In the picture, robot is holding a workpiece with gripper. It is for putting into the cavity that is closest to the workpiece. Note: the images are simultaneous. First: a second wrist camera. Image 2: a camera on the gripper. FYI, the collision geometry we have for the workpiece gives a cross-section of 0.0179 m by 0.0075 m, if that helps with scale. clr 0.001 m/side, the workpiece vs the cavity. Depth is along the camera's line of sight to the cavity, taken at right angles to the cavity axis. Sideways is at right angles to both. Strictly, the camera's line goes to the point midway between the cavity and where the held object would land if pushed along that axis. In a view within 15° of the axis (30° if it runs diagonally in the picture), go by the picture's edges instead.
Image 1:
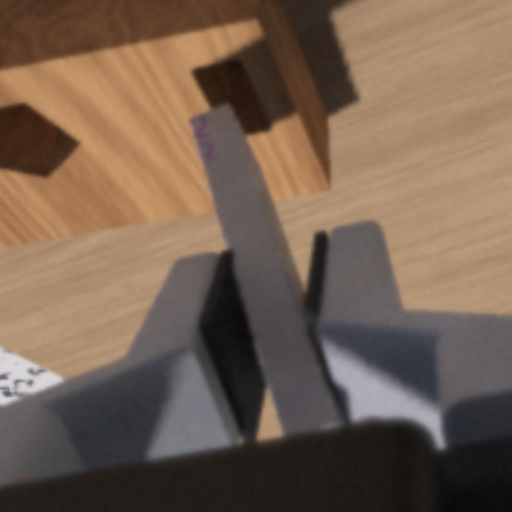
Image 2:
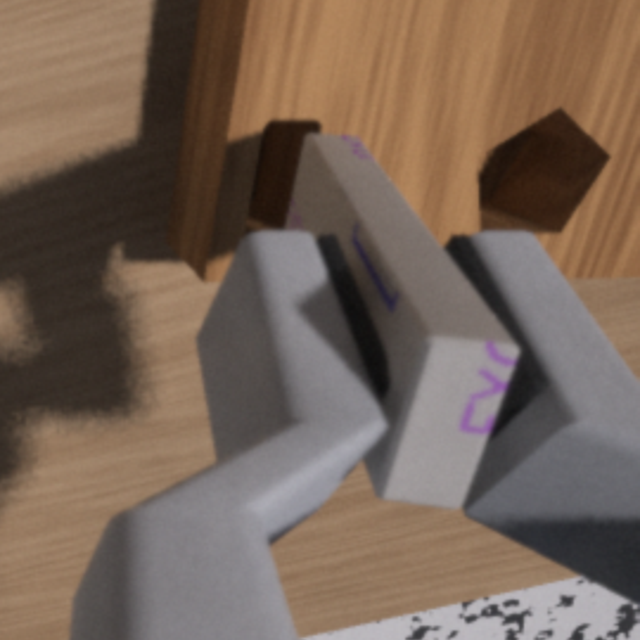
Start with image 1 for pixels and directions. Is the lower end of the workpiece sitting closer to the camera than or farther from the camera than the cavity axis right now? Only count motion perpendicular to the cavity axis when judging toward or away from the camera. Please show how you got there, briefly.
Image 1: tip at [225, 143], cavity at [233, 100]
Image 2: tip at [319, 191], cavity at [282, 180]
Let g be the gap along the axis, d the offset away from image 1's camera, and s the offset to the right in image 1
s ≈ -1.1 mm
In image 1 it looks 7.5 mm out along the axis: 0.74 g + 0.67 d = 7.5
In image 2 it looks -1.6 mm across the axis (down is positive): -0.99 d + 0.16 s = -1.6
Solving: g = 8.8 mm, d = 1.4 mm
So: farther
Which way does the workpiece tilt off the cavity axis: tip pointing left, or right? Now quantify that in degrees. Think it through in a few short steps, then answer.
Tip at [225, 143]
50 mm back along its center line: [301, 373]
If it were straight, that would be at [214, 407]
The difference has a component of 83.8 px right
At about 6.96 px/mm, that's 83.8 / 6.96 = 12.0 mm
Its back end leans asin(12.0 / 50) = 14° that way, so its tip points left
So: left, 14°
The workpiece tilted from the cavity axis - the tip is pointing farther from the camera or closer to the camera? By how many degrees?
farther, 9°
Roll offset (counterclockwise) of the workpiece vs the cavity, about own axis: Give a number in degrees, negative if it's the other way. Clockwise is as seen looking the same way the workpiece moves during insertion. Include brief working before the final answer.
Across its tip, its midline runs from [209, 150] to [242, 136]
Matched to the cavity, that would run from [209, 150] to [242, 136]
So it's rolled about 0°
So: 0
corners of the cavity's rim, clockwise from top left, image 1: [188, 68], [240, 58], [275, 130], [227, 139]
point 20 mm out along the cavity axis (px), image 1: [230, 189]
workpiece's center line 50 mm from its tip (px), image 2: [403, 350]
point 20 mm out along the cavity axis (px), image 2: [345, 220]
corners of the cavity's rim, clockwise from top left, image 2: [264, 119], [323, 119], [299, 238], [243, 239]
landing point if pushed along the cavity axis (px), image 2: [292, 175]
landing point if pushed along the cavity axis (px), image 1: [227, 105]
